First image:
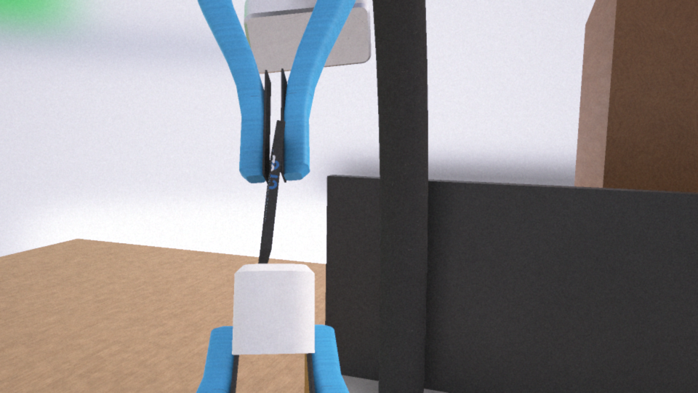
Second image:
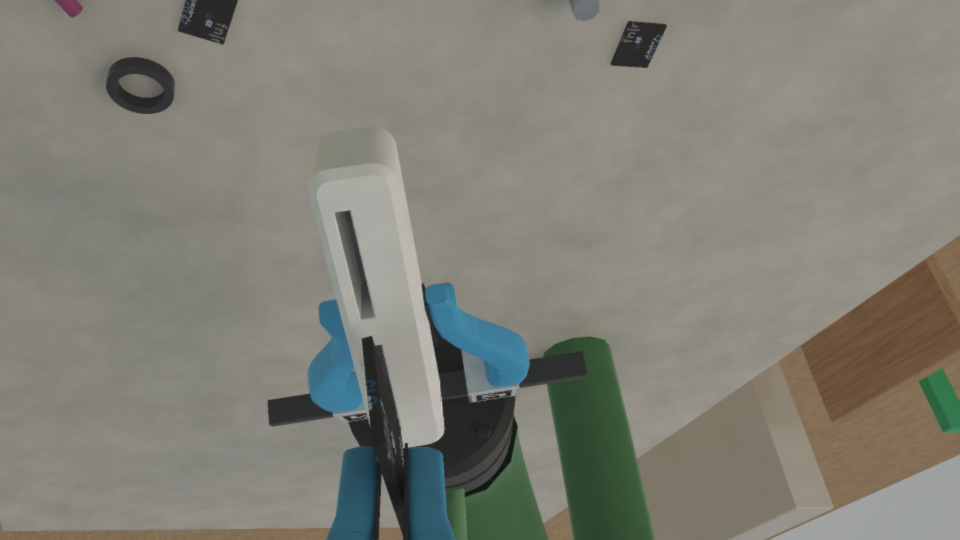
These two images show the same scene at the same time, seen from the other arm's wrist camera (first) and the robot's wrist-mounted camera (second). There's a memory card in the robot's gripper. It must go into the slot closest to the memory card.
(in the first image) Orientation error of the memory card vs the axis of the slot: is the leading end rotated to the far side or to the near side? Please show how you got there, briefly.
Leading end at (263, 261)
30 mm back along its center line: (276, 147)
If it were straight, that would be at (266, 143)
The difference has a component of 3.3 px to the far side
At about 1.32 px/mm, that's 3.3 / 1.32 = 2.5 mm
Its rear end leans asin(2.5 / 30) = 5° that way, so its leading end points to the near side
Answer: Near side

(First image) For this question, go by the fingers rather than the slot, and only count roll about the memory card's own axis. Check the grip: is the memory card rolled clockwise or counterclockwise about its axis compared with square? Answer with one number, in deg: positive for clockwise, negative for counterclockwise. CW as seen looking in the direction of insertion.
-15

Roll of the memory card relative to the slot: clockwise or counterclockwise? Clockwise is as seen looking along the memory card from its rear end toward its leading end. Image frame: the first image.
Counterclockwise

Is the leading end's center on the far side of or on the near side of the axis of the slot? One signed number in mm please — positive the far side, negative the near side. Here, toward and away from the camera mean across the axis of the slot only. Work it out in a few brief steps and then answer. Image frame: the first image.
The first image: leading end at (263, 261), slot at (262, 274)
The second image: leading end at (381, 383), slot at (385, 390)
Let g be the gap along the axis, d the offset away from the first image's camera, and s the offset to the right in the first image
s ≈ 0.3 mm
In the first image it looks 3.1 mm out along the axis: 0.99 g - 0.12 d = 3.1
In the second image it looks -1.5 mm out along the axis: 0.68 g - 0.72 d - 0.13 s = -1.5
Solving: g = 3.8 mm, d = 5.6 mm
Answer: 5.6

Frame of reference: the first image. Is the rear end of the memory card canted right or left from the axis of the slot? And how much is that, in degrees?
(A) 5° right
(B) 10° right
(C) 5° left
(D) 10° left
A

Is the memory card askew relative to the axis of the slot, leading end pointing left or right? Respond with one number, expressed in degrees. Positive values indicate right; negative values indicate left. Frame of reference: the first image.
-5
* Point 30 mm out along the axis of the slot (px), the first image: (264, 150)
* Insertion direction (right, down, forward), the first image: [0.02, 0.97, -0.25]
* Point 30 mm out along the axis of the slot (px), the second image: (386, 505)
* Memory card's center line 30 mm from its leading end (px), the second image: (395, 488)
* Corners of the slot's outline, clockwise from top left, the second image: (367, 347), (381, 345), (401, 430), (388, 432)
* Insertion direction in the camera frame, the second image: [-0.11, -0.56, 0.82]
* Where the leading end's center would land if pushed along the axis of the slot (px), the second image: (381, 371)
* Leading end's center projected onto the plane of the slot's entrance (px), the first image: (263, 277)
